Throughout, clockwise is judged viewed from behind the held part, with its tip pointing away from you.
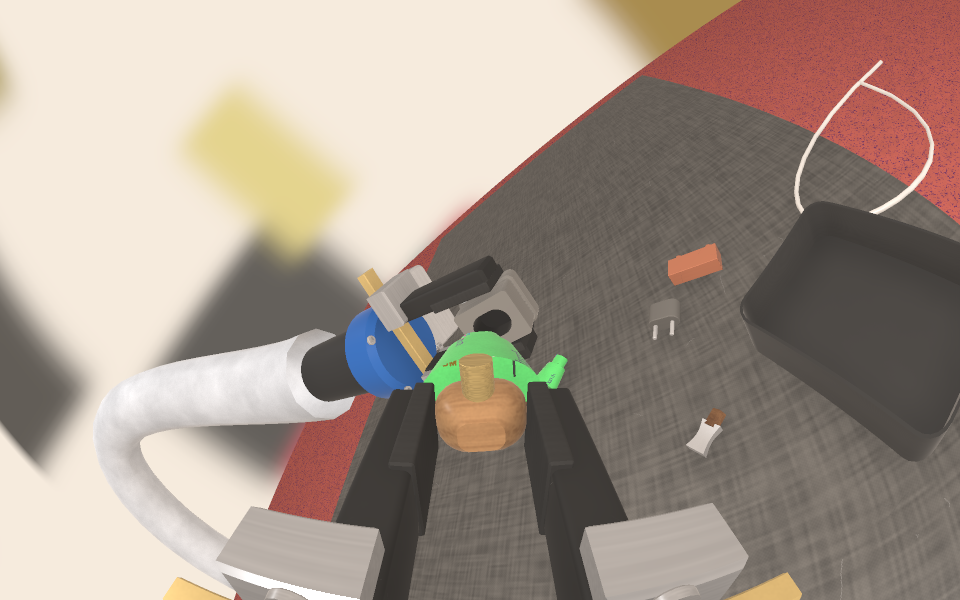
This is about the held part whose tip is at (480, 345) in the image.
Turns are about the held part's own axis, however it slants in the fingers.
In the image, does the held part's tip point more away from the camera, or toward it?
away
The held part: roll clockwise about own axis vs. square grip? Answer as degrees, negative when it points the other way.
-4
